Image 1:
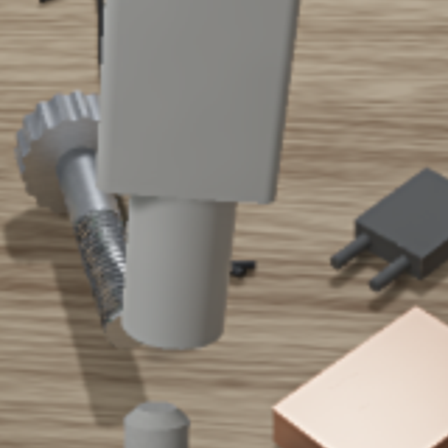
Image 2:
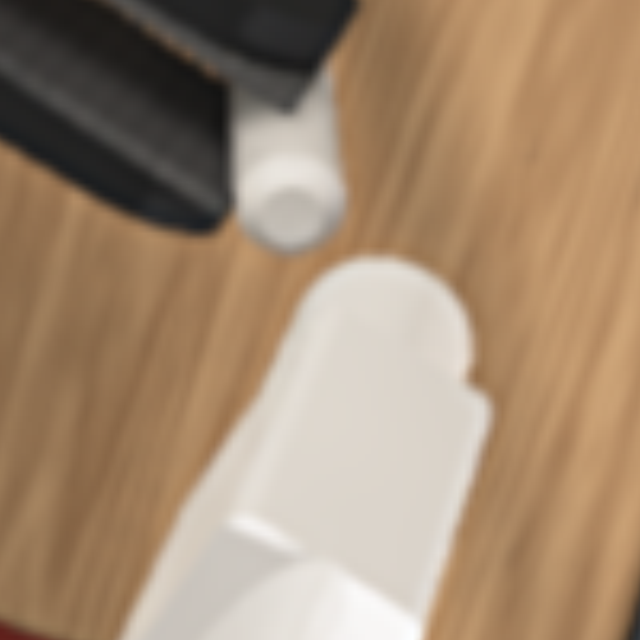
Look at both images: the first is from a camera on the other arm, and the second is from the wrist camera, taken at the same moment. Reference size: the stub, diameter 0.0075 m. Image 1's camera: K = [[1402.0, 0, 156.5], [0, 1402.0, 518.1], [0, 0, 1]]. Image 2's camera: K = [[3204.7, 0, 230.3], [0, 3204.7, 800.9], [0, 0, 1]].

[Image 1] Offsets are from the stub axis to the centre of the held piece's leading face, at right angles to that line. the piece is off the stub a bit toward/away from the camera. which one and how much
away, 7.9 mm
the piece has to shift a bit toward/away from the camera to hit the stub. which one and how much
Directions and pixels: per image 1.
toward, 7.9 mm
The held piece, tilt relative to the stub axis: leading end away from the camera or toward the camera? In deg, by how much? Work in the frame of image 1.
Away, 13°
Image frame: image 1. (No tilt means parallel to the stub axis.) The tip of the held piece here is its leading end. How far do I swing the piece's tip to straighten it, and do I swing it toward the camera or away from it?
13°, toward the camera
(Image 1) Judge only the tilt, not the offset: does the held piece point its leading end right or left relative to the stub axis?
Left
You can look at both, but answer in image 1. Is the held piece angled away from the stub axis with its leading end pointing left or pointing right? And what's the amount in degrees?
Left, 4°
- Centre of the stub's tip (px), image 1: [156, 407]
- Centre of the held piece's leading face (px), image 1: [172, 327]
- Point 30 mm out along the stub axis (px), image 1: [156, 135]
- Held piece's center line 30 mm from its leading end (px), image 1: [194, 71]
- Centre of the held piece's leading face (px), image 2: [383, 339]
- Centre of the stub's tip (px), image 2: [291, 215]
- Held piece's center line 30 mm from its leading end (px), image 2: [297, 554]
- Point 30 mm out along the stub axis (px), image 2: [310, 441]
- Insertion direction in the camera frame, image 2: [-0.02, -0.60, 0.80]
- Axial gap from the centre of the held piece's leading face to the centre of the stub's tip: 7.3 mm
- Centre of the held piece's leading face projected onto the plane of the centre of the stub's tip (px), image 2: [376, 288]
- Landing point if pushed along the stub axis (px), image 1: [172, 387]
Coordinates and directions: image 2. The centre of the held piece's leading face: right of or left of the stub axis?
Right
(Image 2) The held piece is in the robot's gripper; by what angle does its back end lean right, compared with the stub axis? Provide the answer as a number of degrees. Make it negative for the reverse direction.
-13
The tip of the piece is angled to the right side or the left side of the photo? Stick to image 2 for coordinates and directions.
It is angled to the right side.
